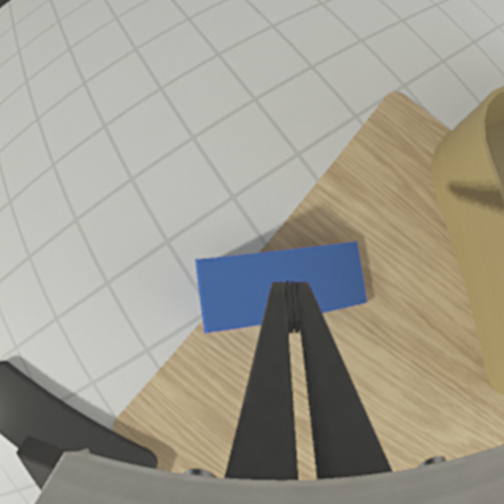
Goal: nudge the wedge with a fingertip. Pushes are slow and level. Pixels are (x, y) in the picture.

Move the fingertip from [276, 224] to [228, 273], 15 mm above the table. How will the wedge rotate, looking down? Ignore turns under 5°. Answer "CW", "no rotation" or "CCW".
CCW
